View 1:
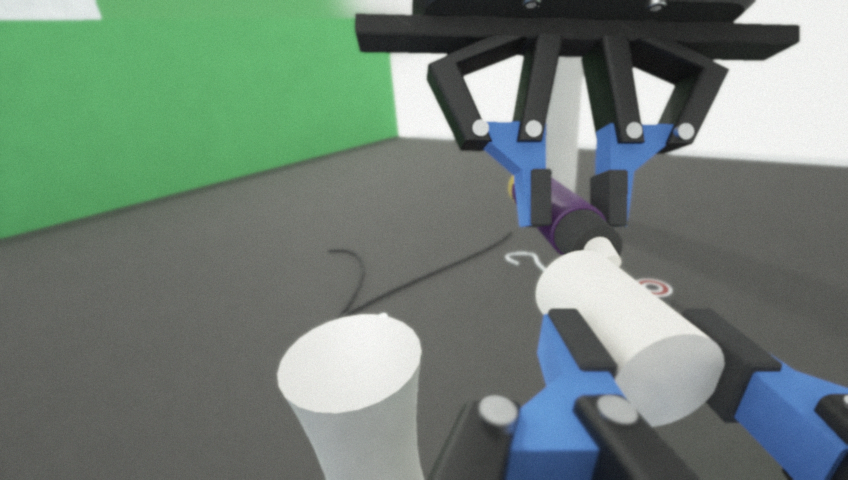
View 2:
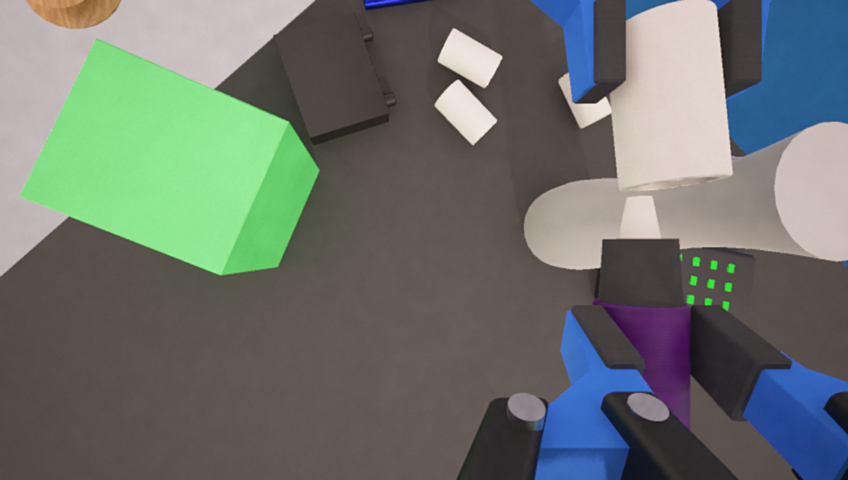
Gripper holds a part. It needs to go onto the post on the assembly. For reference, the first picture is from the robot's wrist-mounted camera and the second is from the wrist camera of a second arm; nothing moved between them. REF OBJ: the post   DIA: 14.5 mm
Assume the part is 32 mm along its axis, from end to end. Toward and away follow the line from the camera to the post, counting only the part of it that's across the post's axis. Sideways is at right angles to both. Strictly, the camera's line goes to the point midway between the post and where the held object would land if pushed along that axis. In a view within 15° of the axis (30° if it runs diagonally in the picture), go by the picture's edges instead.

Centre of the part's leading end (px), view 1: x=575, y=287
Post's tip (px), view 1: x=612, y=263
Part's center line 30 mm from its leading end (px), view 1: x=658, y=373
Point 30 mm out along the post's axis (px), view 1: x=693, y=338
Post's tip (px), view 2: x=639, y=197
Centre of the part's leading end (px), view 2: x=672, y=184
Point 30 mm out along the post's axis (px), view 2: x=639, y=42
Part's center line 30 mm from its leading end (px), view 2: x=658, y=39
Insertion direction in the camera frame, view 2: [0.00, 1.00, 0.00]
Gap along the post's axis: 3 mm
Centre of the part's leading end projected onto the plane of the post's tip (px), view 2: x=672, y=200
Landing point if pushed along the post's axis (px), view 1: x=570, y=280
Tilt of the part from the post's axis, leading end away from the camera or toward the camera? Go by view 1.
Toward
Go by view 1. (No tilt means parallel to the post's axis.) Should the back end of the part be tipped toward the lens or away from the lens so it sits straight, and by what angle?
Toward the lens, 4.1°
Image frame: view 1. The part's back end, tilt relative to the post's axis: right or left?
Right
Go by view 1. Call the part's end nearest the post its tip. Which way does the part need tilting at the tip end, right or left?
Right
